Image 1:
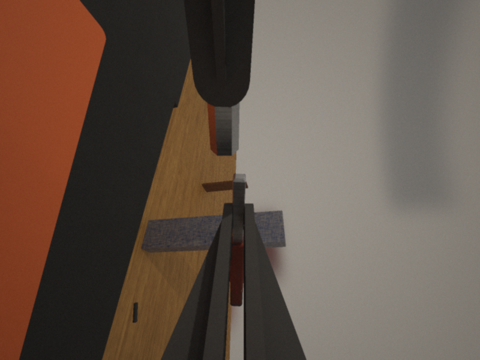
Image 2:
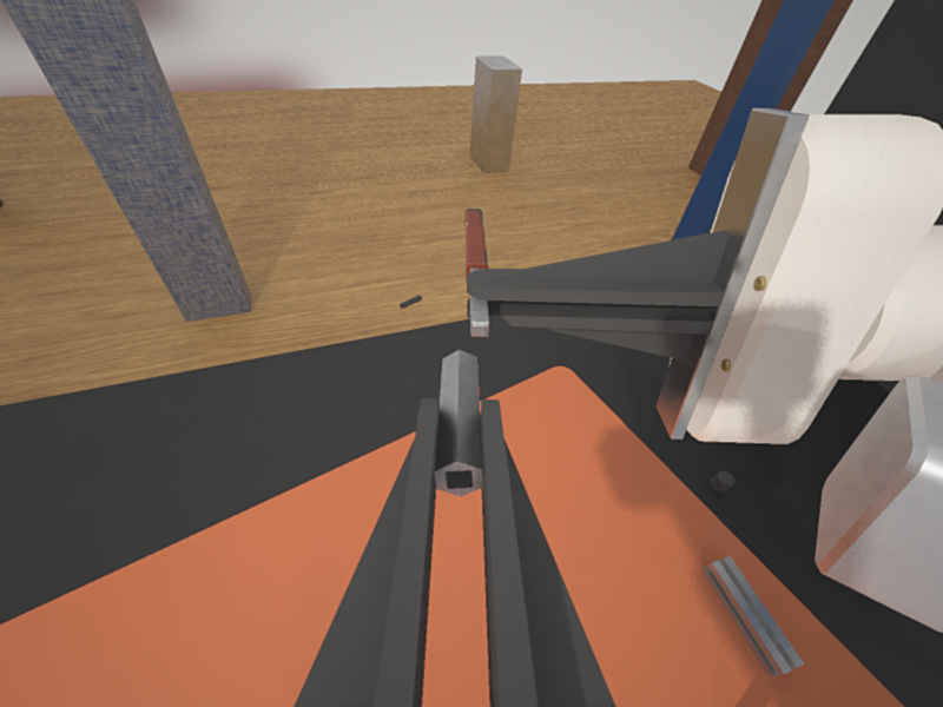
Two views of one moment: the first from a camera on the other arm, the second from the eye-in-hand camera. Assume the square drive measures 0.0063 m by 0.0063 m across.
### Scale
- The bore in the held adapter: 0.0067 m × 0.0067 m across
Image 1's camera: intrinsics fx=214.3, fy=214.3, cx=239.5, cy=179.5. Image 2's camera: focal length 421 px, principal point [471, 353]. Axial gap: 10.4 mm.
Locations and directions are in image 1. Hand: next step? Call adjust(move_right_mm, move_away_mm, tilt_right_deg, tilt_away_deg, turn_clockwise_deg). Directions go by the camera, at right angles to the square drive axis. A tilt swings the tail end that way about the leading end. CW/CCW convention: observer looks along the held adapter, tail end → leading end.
adjust(7.2, -7.3, 0, 0, 5)
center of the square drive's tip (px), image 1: [239, 176]
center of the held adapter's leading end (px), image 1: [224, 149]
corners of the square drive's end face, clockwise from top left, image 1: [234, 172], [245, 173], [244, 179], [233, 179]
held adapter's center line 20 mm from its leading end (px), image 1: [223, 108]
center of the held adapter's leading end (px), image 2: [460, 365]
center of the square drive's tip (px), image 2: [480, 331]
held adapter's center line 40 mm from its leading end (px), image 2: [459, 453]
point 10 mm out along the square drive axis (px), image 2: [481, 346]
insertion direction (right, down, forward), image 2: [-0.01, -0.56, 0.83]
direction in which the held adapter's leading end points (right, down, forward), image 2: [-0.01, -0.56, 0.83]
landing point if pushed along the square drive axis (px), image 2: [460, 348]
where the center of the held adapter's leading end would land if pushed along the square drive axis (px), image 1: [225, 167]
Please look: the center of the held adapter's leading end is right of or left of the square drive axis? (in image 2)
left
